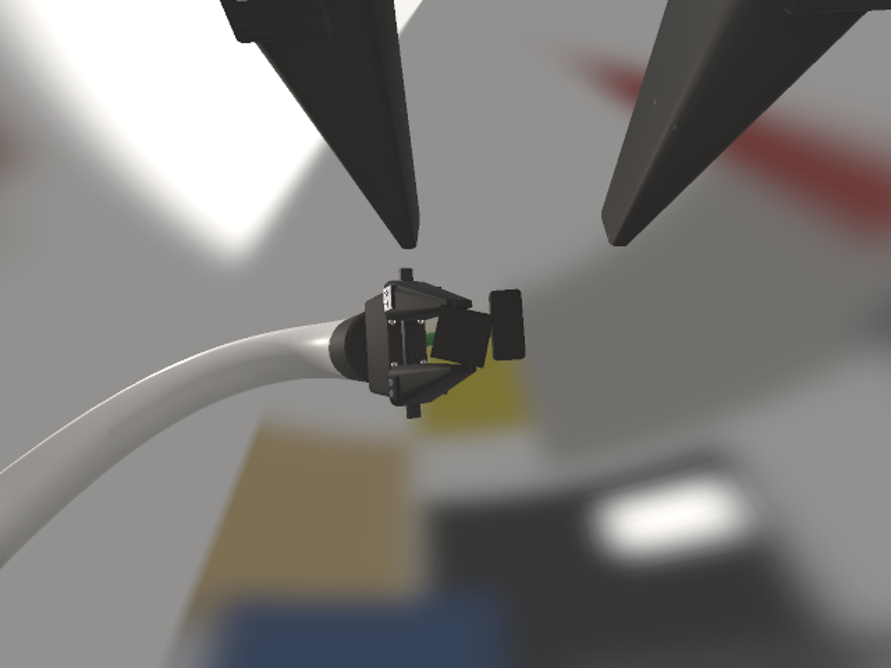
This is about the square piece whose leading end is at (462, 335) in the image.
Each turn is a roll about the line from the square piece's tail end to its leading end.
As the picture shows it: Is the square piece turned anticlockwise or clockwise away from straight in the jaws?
clockwise
